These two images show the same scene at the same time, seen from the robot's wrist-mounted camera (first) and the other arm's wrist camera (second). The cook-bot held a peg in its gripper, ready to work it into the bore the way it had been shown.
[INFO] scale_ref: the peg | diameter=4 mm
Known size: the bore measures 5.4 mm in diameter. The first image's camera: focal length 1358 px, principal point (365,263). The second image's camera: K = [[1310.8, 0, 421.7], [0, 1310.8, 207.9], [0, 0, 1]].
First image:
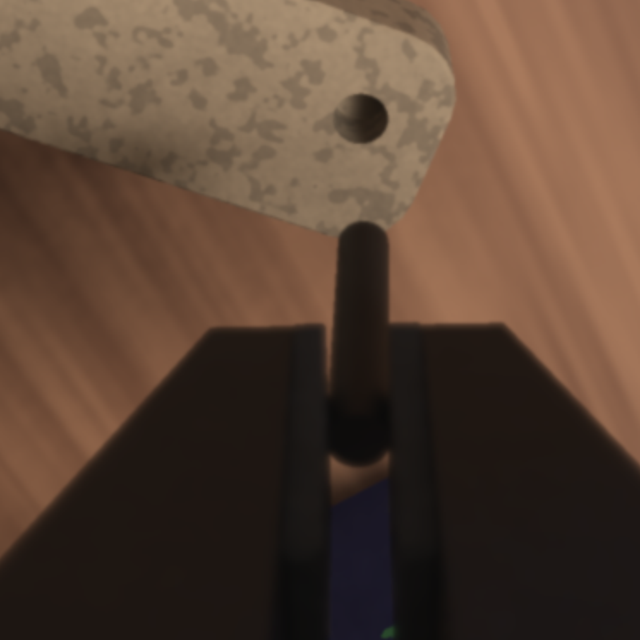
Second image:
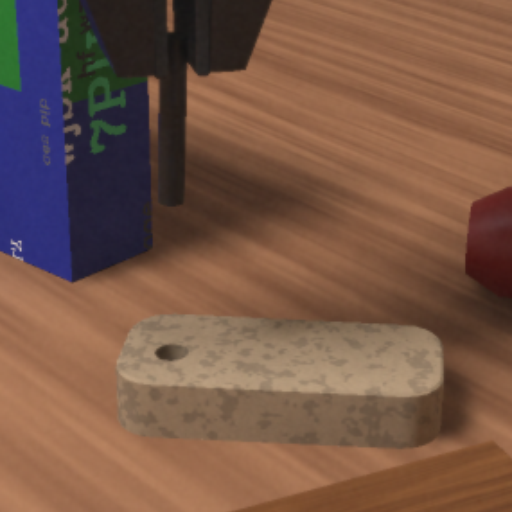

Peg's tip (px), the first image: (363,243)
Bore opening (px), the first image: (360,119)
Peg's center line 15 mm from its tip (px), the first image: (360,345)
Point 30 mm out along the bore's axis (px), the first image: (364,281)
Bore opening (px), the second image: (171,352)
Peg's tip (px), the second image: (171,200)
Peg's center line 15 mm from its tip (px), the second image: (172,108)
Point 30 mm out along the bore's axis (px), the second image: (168,179)
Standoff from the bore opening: 27 mm
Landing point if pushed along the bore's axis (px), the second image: (174,357)
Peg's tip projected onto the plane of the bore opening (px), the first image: (360,101)
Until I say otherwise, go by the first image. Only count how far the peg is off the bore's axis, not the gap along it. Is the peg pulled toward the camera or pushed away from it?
pulled
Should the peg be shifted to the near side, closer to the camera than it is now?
No
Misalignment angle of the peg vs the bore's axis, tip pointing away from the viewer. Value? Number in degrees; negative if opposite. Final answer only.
2
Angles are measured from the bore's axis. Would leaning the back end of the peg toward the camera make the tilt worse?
Yes
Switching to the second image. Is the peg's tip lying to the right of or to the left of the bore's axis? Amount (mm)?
0 mm
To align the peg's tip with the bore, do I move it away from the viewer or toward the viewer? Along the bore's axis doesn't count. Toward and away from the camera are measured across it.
Away
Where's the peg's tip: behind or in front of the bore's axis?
In front
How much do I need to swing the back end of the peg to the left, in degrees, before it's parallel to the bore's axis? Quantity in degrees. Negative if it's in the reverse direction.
2
